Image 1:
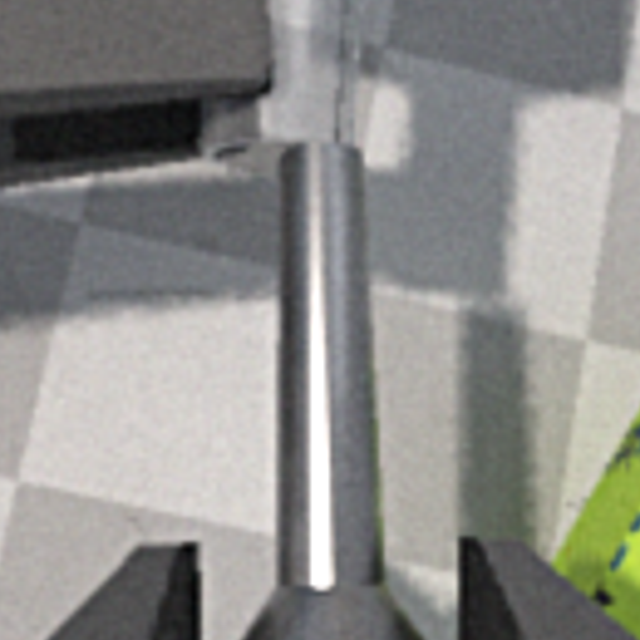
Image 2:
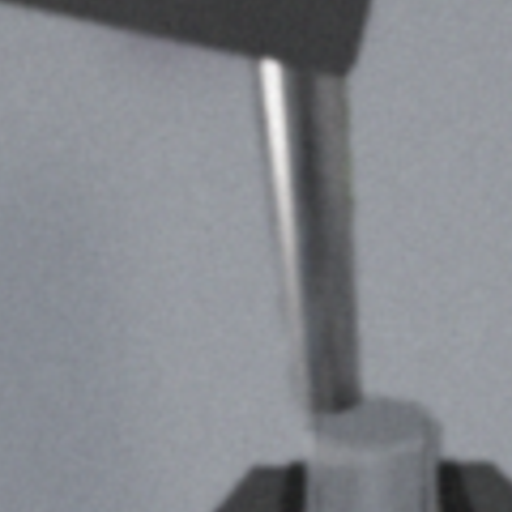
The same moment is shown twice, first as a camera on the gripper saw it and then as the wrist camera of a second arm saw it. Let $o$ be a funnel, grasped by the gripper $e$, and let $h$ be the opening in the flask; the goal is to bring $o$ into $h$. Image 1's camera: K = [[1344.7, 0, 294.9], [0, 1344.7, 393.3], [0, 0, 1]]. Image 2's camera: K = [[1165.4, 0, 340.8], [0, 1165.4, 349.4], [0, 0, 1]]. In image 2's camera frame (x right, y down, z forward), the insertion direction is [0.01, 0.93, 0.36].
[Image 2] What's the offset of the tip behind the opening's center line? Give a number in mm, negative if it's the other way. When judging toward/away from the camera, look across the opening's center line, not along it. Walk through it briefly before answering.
Image 2: tip at (326,401), opening at (372,421)
Image 1: tip at (321,155), opening at (276,159)
Let g be the gap along the axis, d the offset away from image 2's camera, and s the offset to the right in image 2
s ≈ -5.3 mm
In image 2 it looks 2.2 mm out along the axis: 0.91 g + 0.42 d + 0.01 s = 2.2
In image 1 it looks 4.6 mm across the axis (right is positive): 1.0 d - 0.06 s = 4.6
Solving: g = 0.5 mm, d = 4.3 mm
Final answer: 4.3
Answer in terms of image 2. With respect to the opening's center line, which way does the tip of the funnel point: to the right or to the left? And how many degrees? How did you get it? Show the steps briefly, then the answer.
Tip at (326,401)
30 mm back along its center line: (305,146)
If it were straight, that would be at (323,149)
The difference has a component of 18.8 px to the left
At about 9.13 px/mm, that's 18.8 / 9.13 = 2.1 mm
Its rear end leans asin(2.1 / 30) = 4° that way, so its tip points to the right
Final answer: Right, 4°
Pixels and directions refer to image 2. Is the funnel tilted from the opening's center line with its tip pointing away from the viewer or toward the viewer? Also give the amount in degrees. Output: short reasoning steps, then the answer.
If it were straight, the funnel would be seen about 66° from end-on
It's seen about 70° from end-on
Its rear end leans 70 - 66 = 4° away from the viewer, so its tip points toward the viewer
Final answer: Toward, 4°
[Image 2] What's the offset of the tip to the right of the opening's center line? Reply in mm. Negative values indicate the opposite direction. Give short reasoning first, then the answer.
Tip at (326,401), opening at (372,421)
Gap along the axis ≈ 0.6 mm
Pushed straight in, it lands at (326,406)
Its miss has a component of 45.9 px to the left
Scale that way ≈ 8.58 px/mm
Offset = 45.9 / 8.58 = 5.3 mm
Final answer: -5.3
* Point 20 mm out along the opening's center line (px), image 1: (265,350)
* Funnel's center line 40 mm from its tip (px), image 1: (329,556)
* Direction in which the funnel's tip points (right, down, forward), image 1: [-0.02, -0.99, 0.13]
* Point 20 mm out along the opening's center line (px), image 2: (372,253)
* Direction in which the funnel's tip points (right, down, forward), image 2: [0.07, 0.95, 0.30]
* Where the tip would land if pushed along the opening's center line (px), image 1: (321,150)
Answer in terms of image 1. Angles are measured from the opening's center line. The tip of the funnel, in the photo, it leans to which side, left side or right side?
left
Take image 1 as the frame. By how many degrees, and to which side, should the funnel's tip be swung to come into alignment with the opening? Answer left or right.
4 degrees, right
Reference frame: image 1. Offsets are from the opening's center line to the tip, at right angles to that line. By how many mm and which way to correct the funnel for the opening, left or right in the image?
4.6 mm left
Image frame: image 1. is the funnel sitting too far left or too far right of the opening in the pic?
too far right
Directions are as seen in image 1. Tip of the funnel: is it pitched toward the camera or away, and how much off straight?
Away, 4°
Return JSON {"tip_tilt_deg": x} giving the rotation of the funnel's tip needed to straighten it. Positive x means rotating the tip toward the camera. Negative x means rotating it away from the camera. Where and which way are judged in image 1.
{"tip_tilt_deg": 4}
